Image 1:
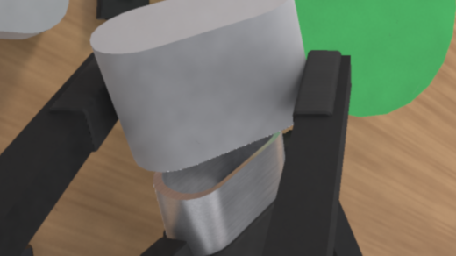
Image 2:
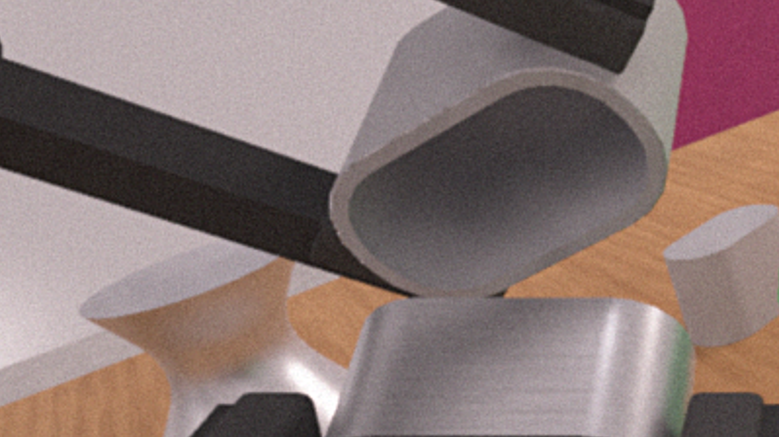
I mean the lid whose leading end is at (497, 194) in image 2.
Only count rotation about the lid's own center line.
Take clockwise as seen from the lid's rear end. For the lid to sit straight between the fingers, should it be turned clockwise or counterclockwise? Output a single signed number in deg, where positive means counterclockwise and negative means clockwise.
-30
